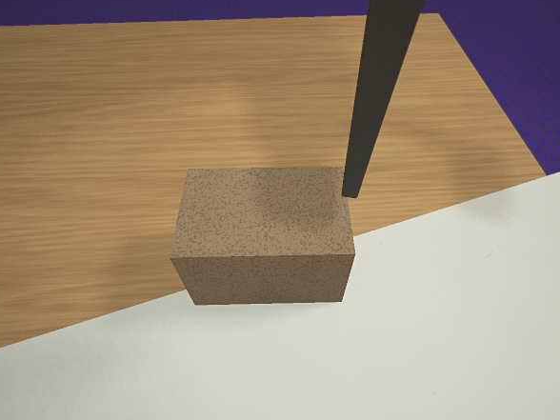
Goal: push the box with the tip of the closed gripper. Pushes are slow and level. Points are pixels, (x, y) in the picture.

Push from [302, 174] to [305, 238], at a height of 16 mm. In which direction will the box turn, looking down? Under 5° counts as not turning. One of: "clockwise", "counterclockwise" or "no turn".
clockwise
